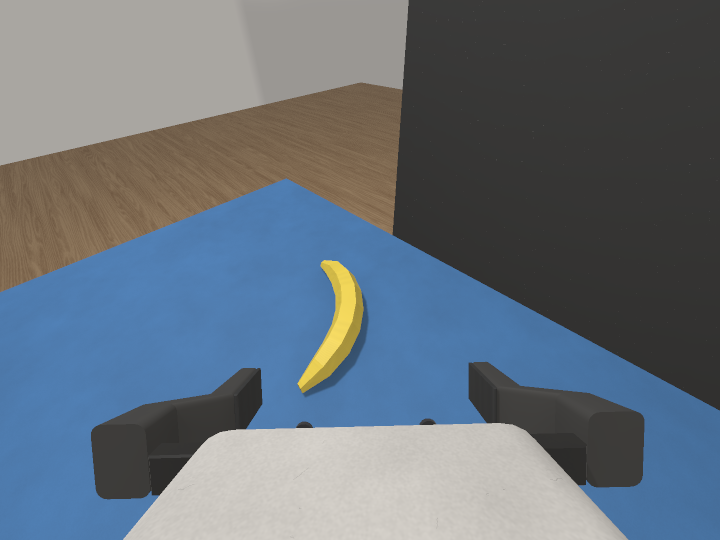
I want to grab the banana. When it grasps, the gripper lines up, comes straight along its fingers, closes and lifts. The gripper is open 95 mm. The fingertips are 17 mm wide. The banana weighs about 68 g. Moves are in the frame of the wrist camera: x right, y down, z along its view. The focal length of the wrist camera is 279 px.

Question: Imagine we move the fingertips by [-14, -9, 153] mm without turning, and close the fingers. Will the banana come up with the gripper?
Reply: Yes.
